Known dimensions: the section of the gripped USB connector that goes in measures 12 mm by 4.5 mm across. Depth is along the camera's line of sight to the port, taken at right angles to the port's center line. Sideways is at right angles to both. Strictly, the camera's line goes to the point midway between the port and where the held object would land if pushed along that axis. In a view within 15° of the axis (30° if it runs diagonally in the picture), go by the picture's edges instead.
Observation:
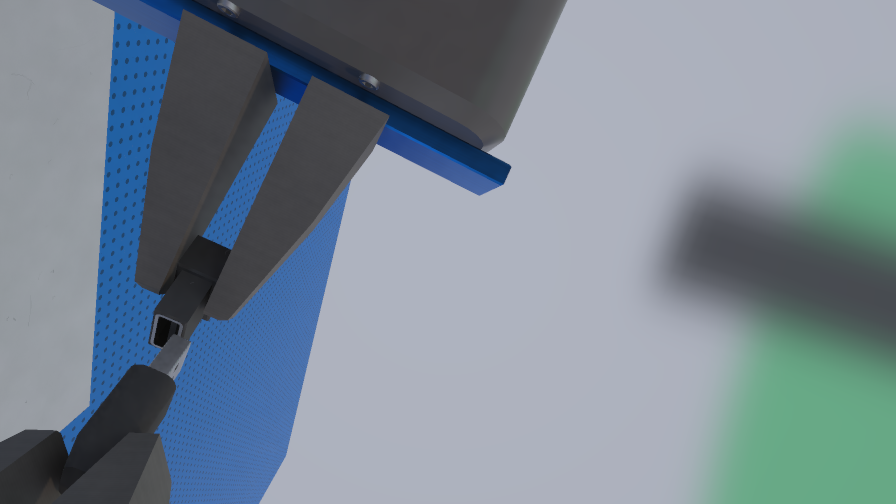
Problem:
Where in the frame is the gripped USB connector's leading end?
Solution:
(177, 352)
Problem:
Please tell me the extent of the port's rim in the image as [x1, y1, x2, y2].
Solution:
[153, 315, 180, 352]
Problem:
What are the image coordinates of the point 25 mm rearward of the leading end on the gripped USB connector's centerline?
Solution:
(114, 439)
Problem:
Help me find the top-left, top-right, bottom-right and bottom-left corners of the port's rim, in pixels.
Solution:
(158, 315), (180, 324), (173, 352), (153, 343)
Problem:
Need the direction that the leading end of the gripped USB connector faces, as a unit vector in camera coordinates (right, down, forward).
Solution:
[0.14, -0.56, 0.81]
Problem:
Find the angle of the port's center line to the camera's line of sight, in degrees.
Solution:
60°
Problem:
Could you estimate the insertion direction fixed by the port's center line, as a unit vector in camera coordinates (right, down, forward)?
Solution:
[0.17, -0.67, 0.72]
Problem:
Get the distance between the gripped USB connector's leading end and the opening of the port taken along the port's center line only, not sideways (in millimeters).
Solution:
2 mm
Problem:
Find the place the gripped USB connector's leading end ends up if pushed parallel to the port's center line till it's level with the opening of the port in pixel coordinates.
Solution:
(181, 345)
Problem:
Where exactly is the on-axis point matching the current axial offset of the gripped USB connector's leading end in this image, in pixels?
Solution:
(161, 341)
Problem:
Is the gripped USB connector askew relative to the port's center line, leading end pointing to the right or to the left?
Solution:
right
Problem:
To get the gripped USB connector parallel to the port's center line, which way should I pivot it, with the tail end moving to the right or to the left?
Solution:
right
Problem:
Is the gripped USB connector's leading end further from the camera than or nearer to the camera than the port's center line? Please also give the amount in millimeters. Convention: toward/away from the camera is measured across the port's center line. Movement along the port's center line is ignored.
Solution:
further, 1 mm
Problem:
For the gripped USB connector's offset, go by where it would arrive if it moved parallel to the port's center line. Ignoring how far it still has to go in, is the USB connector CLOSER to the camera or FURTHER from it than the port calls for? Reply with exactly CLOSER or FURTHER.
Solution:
FURTHER
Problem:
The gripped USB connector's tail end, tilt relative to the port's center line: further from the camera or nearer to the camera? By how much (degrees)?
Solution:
nearer, 8°
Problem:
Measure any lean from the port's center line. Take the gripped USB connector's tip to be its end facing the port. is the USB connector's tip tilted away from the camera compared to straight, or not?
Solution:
yes
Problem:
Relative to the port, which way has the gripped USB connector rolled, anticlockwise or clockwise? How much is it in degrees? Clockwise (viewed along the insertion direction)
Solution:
clockwise, 1°
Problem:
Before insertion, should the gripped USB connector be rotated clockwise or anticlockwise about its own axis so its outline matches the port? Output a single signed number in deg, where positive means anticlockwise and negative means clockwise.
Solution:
1
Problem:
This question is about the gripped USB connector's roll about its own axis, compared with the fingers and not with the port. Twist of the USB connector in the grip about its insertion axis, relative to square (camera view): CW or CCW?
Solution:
CW
